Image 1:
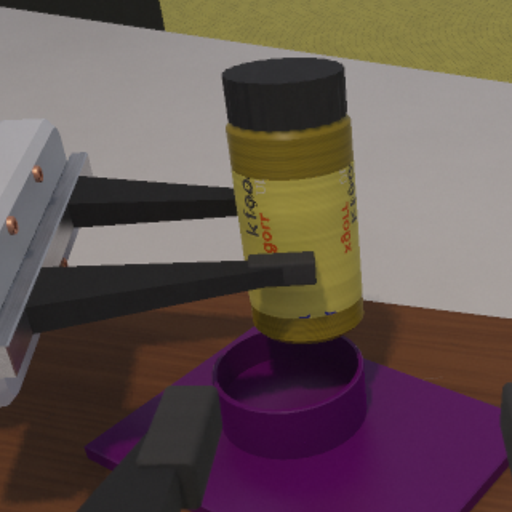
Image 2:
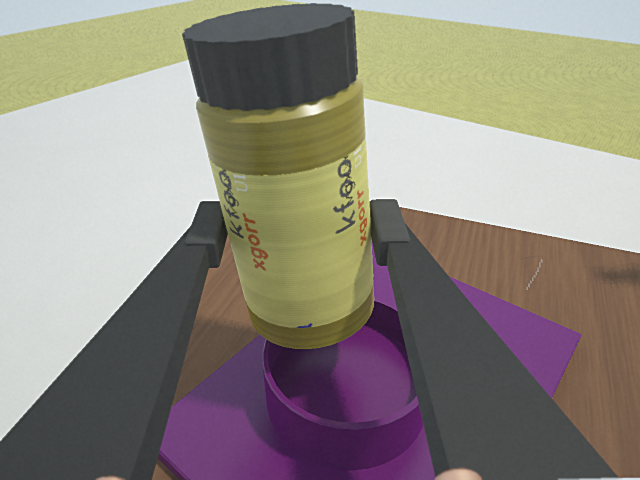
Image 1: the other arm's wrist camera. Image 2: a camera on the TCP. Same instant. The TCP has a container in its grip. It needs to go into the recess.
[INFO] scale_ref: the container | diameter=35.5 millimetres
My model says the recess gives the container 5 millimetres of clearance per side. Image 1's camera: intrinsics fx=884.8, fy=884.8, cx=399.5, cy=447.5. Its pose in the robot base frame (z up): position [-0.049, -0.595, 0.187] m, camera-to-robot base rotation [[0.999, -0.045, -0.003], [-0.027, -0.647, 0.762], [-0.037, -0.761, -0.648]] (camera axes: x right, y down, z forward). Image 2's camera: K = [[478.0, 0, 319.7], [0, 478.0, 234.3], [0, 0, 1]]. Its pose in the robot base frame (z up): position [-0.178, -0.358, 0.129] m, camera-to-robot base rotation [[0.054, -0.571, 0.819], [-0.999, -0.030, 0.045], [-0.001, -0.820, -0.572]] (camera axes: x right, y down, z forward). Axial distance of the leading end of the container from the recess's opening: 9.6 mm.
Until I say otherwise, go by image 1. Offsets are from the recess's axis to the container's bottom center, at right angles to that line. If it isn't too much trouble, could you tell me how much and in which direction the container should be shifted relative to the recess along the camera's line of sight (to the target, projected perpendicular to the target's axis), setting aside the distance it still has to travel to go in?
9.6 mm toward the camera

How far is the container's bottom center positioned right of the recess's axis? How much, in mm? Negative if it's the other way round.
8.7

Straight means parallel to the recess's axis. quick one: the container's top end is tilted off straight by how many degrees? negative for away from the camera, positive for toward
-6°
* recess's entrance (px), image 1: (287, 365)
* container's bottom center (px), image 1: (309, 321)
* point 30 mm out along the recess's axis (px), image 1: (275, 283)
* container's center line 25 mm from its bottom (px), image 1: (301, 247)
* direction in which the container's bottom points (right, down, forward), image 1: [0.04, 0.82, 0.57]
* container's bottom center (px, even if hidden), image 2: (312, 306)
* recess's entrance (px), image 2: (348, 350)
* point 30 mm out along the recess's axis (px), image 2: (352, 268)
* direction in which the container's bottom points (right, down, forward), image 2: [0.10, 0.82, 0.56]
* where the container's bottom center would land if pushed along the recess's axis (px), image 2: (312, 330)
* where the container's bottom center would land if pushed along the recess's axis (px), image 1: (312, 346)
